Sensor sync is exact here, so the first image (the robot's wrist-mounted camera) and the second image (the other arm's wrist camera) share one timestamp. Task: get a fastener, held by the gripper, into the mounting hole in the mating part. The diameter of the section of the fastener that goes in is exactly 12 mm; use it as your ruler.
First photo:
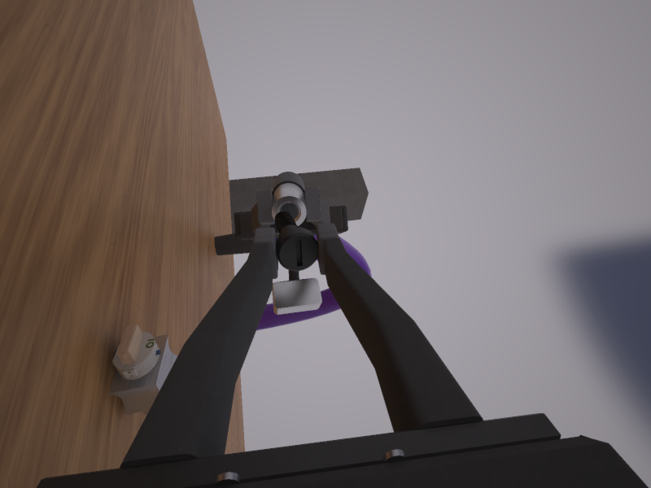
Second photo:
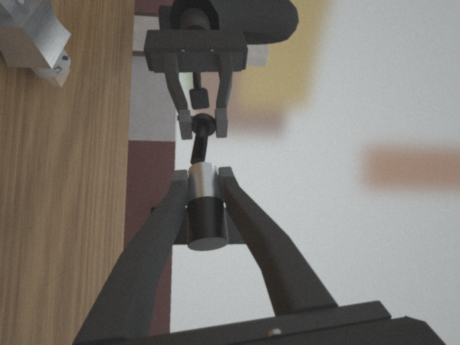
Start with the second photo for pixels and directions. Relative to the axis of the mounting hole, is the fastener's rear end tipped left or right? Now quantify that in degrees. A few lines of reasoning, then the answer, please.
Tip at (197, 163)
50 mm back along its center line: (204, 122)
If it were straight, that would be at (195, 121)
The difference has a component of 9.1 px right
At about 1.07 px/mm, that's 9.1 / 1.07 = 8.5 mm
Its rear end leans asin(8.5 / 50) = 10° that way, so its tip points left
Answer: 10° right
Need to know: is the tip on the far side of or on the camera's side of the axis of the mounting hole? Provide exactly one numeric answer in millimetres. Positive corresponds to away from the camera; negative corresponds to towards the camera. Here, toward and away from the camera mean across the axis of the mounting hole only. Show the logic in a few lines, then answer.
The second photo: tip at (197, 163), mounting hole at (203, 171)
The first photo: tip at (283, 218), mounting hole at (289, 212)
Let g be the gap along the axis, d the offset away from the second photo's camera, and s the offset to the right in the second photo
s ≈ -4.2 mm
In the second photo it looks 6.7 mm out along the axis: 0.81 g - 0.59 d - 0.01 s = 6.7
In the first photo it looks 4.1 mm out along the axis: 0.37 g - 0.93 d - 0.06 s = 4.1
Solving: g = 7.3 mm, d = -1.2 mm
Answer: -1.2
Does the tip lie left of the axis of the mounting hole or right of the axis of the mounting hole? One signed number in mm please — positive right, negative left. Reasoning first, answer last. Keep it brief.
Tip at (197, 163), mounting hole at (203, 171)
Gap along the axis ≈ 7.3 mm
Pushed straight in, it lands at (197, 170)
Its miss has a component of 5.3 px left
Scale that way ≈ 1.27 px/mm
Offset = 5.3 / 1.27 = 4.2 mm
Answer: -4.2
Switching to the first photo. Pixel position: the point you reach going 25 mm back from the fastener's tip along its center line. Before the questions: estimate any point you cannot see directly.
(290, 233)
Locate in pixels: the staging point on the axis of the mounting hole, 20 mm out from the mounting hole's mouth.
(289, 224)
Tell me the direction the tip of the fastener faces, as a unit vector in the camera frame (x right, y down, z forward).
[-0.28, -0.43, 0.86]
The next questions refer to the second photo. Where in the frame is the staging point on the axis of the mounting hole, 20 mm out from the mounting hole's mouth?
(201, 152)
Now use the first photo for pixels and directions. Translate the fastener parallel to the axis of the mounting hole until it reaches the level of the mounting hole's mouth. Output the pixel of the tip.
(283, 214)
